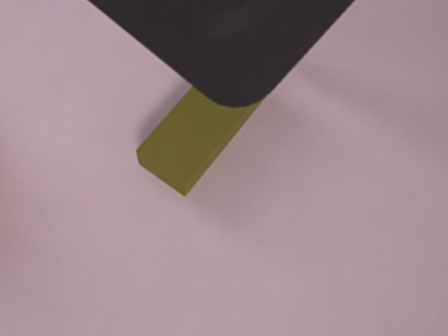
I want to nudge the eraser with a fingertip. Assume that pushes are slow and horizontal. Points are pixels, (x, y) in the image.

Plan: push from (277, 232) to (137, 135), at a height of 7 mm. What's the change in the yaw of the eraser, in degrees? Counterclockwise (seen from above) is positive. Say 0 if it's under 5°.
-52
